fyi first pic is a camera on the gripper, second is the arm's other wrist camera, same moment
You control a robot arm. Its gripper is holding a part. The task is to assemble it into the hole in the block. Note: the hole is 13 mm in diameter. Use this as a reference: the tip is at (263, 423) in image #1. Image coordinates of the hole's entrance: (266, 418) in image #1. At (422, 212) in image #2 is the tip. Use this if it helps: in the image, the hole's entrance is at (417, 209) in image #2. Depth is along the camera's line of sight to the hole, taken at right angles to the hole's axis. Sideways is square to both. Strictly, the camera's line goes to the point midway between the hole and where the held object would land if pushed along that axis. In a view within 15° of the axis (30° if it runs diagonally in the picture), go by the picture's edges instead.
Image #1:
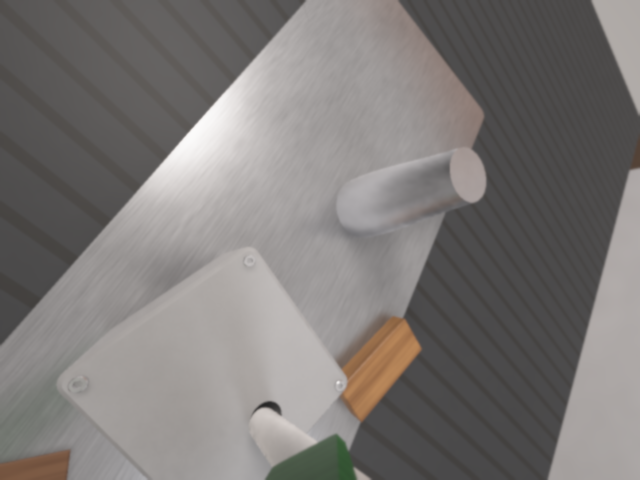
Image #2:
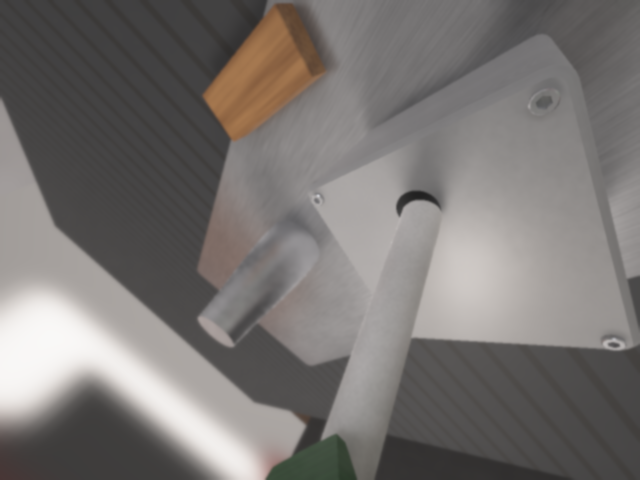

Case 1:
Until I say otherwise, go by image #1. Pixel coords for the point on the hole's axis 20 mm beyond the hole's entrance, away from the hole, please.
(282, 448)
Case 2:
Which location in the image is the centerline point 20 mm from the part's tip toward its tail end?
(275, 436)
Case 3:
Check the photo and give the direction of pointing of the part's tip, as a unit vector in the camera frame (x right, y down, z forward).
[-0.38, 0.37, 0.85]
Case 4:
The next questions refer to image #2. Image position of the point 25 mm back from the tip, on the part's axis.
(399, 287)
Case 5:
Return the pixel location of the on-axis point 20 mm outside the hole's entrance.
(398, 250)
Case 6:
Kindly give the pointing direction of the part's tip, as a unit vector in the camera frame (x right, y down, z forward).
[0.40, -0.80, 0.45]
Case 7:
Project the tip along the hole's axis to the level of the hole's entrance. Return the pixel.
(424, 209)
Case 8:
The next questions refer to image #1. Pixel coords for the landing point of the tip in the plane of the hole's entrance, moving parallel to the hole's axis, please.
(261, 421)
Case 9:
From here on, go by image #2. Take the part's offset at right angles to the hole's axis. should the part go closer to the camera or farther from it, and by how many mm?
farther from the camera, 1.0 mm
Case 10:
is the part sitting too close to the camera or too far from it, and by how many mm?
too close to the camera, 1.0 mm
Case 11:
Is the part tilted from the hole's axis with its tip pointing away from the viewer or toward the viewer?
toward
